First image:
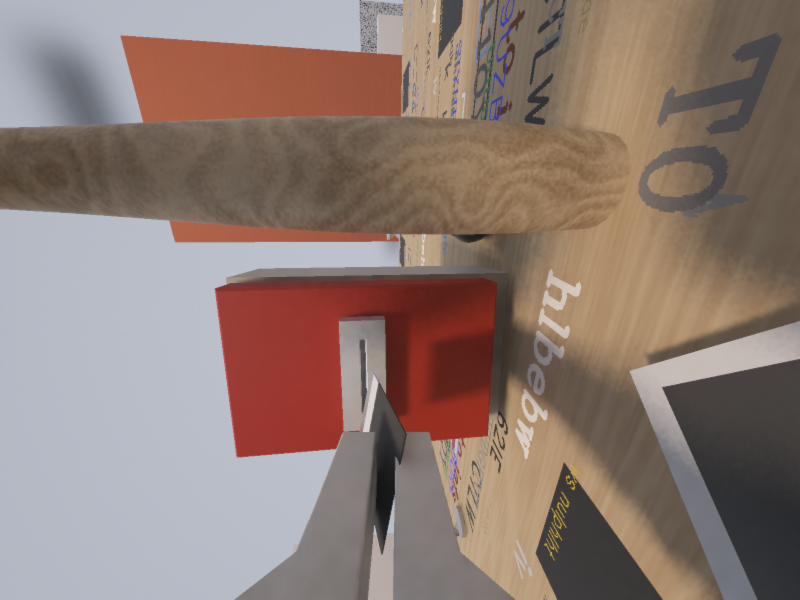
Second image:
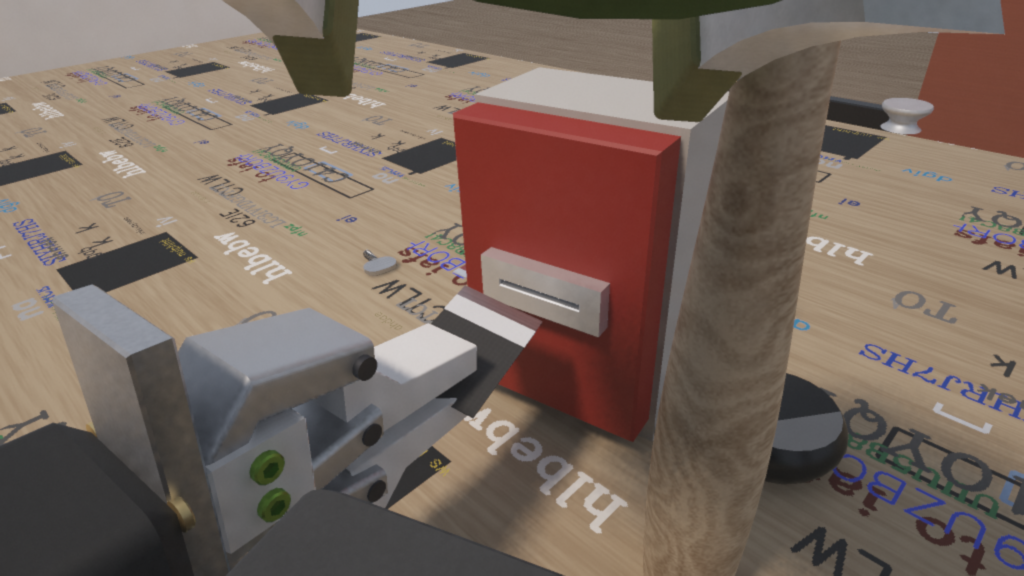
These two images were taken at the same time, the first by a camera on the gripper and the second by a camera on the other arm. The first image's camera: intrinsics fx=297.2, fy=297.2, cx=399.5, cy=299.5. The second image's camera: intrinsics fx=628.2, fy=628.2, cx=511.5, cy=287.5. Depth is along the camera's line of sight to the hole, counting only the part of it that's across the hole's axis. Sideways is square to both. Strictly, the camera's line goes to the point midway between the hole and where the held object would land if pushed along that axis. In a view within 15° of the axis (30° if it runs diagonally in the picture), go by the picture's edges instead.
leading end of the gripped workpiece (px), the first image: (364, 408)
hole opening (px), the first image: (363, 377)
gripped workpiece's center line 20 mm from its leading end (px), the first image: (378, 449)
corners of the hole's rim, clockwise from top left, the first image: (359, 340), (365, 339), (367, 412), (362, 413)
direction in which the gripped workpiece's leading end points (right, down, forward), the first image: [-0.27, -0.12, 0.96]
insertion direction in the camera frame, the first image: [-0.12, -0.20, 0.97]
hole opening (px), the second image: (537, 294)
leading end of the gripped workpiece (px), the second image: (502, 303)
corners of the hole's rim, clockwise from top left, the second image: (499, 279), (578, 305), (578, 310), (500, 284)
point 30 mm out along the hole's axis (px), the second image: (470, 354)
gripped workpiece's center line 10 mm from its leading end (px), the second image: (483, 327)
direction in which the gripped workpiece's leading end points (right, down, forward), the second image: [0.49, -0.60, 0.63]
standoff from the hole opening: 8 mm
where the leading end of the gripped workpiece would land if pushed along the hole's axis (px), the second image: (520, 289)
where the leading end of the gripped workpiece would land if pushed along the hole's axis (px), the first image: (364, 394)

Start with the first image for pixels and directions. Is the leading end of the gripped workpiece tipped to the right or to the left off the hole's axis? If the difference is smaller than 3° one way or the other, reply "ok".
left

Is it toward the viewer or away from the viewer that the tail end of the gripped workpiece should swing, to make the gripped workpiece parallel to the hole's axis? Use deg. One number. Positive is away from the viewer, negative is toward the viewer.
4

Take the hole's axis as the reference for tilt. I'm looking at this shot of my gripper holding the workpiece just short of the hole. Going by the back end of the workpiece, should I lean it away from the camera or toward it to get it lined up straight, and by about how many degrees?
Away from the camera, 4°

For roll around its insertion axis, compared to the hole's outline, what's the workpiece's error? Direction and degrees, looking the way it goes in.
Clockwise 12°

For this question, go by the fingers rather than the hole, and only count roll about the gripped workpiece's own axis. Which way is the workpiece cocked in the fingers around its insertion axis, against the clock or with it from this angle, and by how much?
With the clock, 11°

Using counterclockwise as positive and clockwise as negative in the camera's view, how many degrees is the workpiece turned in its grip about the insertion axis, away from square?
-11°

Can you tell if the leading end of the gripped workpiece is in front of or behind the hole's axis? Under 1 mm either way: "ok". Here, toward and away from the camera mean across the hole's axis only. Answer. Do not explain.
behind

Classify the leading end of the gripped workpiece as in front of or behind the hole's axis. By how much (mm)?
6 mm behind
